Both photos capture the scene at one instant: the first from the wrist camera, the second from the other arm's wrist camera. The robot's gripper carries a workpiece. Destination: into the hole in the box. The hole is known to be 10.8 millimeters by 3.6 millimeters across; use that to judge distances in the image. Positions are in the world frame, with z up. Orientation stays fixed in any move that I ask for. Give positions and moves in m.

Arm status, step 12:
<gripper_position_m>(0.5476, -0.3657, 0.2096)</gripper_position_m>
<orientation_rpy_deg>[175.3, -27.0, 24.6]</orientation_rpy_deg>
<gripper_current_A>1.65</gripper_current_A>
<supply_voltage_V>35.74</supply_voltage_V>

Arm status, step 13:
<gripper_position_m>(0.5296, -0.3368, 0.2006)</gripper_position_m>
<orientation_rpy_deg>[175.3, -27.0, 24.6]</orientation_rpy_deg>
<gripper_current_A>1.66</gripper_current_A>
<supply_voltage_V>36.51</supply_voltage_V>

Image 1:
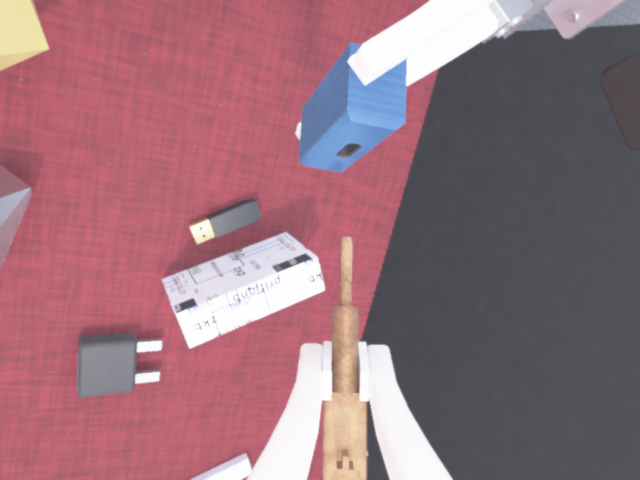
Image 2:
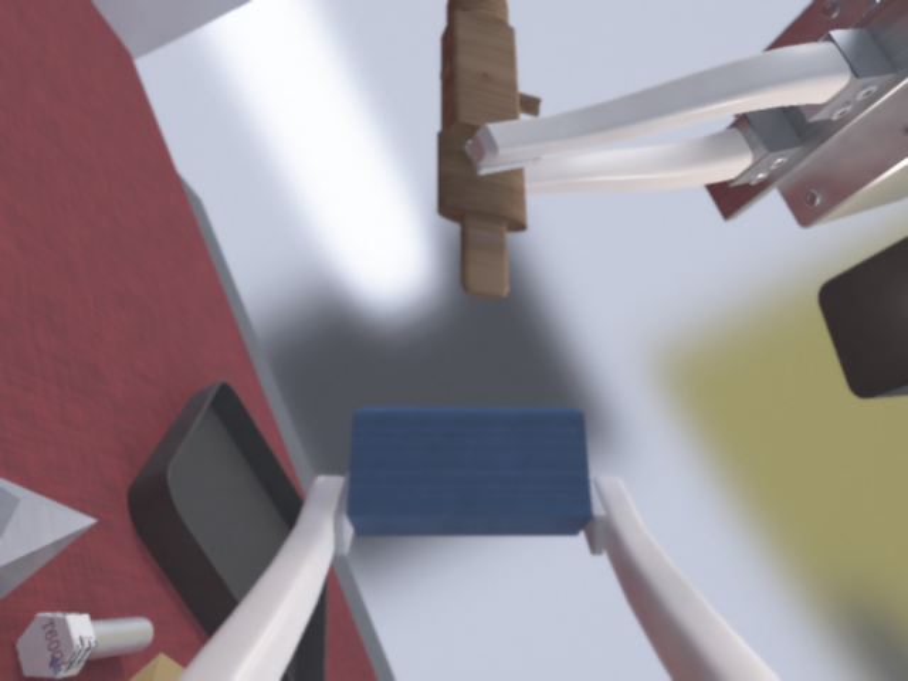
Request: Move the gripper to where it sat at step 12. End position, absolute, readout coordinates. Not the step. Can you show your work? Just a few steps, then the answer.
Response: Now at (0.5296, -0.3368, 0.2006)
Move by (0.0180, -0.0289, 0.0090)
x: 0.5296 + 0.0180 = 0.5476
y: -0.3368 - 0.0289 = -0.3657
z: 0.2006 + 0.0090 = 0.2096
Final answer: (0.5476, -0.3657, 0.2096)
